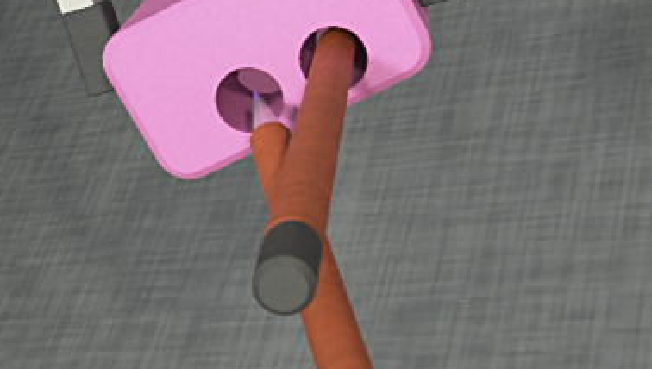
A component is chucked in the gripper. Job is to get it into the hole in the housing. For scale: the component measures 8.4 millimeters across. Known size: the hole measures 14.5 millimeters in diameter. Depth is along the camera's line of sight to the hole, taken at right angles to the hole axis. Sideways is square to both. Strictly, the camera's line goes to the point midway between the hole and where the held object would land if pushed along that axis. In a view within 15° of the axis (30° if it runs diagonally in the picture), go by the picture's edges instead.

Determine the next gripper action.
Tilt the component's rear end 19 degrees left and 7 degrees towards the camera, pivoting on its leading end. Move the component 2.6 mm away from the camera. Then slide it straight in.
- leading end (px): (255,92)
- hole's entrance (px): (249,100)
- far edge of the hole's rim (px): (237,130)
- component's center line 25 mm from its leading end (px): (275,155)
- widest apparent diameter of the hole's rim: 70 px
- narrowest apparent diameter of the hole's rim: 65 px
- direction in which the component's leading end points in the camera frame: [-0.29, -0.50, 0.81]
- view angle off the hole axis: 18 degrees
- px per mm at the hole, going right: 4.8
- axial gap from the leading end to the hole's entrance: 1.6 mm
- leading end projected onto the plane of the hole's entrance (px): (256,90)
